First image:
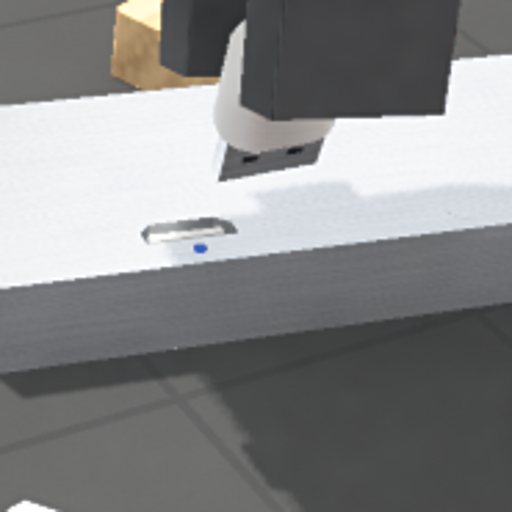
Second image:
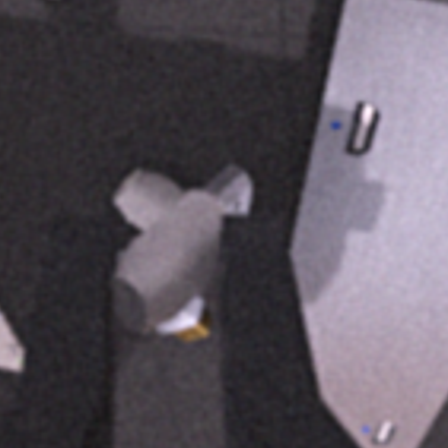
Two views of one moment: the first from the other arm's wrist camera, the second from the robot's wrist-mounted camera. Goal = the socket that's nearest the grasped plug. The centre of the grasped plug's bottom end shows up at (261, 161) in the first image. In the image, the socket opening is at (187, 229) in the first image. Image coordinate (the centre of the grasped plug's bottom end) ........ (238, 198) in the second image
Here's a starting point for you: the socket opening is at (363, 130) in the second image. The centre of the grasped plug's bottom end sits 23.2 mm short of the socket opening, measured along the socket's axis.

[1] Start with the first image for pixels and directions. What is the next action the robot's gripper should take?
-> Swing the grasped plug's rear end 4° left and 20° away from the camera, pivoting on its tip. Shift the grasped plug 8.7 mm left and 16.4 mm away from the camera. Then push it straight in.
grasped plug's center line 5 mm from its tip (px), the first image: (267, 138)
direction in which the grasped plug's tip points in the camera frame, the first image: [-0.09, 0.54, 0.84]
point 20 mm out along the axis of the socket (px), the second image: (348, 208)
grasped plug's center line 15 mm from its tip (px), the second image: (186, 248)
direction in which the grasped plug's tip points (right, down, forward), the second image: [0.60, -0.47, 0.65]
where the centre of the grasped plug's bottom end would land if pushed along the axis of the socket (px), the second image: (267, 112)
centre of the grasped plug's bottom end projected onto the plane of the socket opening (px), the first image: (239, 302)
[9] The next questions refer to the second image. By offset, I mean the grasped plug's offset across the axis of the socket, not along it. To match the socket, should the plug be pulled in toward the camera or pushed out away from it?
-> Pulled in
